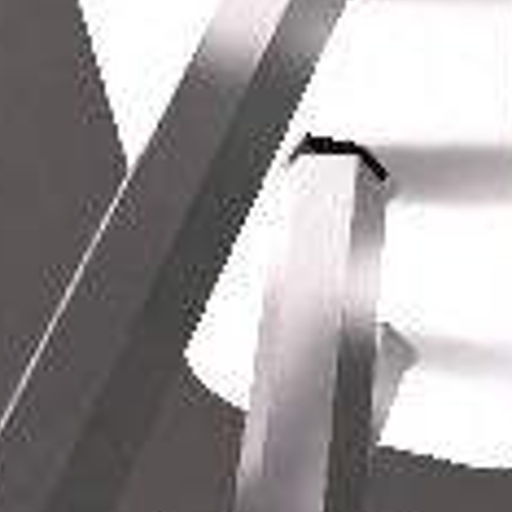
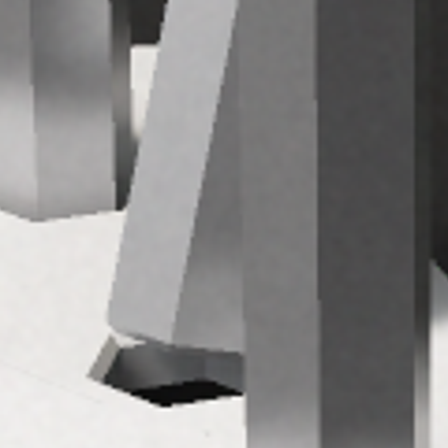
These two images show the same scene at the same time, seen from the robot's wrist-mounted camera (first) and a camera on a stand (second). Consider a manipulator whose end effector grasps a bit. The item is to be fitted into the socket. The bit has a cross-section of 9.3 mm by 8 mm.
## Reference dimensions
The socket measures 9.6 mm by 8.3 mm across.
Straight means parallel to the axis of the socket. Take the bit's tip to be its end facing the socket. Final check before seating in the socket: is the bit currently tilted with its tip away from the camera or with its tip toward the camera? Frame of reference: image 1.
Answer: It is tilted with its tip 15.1° away from the camera.
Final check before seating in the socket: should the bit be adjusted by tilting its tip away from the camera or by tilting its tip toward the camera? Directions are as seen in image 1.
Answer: It should be adjusted by tilting its tip 15.1° toward the camera.
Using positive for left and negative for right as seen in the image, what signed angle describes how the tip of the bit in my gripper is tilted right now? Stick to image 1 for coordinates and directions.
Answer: 11.3°
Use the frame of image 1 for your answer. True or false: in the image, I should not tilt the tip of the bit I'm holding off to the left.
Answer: True
